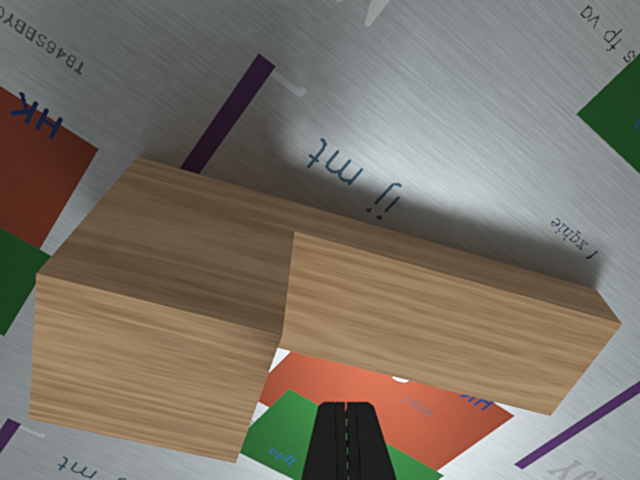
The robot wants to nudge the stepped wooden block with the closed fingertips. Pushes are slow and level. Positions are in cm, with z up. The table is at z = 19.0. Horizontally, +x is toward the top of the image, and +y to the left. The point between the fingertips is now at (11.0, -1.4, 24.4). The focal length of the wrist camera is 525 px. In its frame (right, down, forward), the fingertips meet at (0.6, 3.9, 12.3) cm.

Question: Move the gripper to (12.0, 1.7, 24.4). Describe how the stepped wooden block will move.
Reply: It slides along with almost no turn.

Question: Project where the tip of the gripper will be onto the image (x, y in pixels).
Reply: (206, 374)

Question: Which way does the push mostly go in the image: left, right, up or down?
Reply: left

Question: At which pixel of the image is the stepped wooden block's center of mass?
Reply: (287, 304)

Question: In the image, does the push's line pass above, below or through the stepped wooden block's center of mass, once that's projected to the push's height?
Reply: Through it

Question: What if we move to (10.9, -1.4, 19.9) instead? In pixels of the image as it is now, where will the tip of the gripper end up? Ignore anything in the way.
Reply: (341, 297)

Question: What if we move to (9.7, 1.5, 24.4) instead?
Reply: (225, 442)

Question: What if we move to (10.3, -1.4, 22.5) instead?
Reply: (343, 370)
